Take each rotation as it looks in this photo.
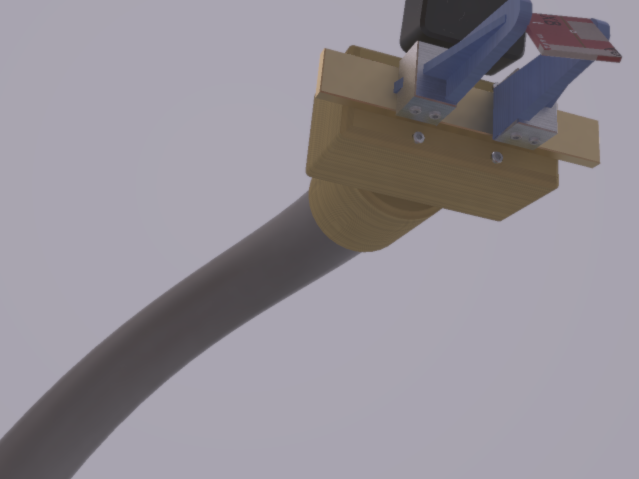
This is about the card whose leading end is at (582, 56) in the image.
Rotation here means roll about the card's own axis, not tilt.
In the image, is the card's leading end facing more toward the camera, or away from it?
toward
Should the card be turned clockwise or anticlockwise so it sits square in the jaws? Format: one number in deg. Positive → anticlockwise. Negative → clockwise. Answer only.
-11
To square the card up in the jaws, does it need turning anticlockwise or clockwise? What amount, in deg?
11° clockwise
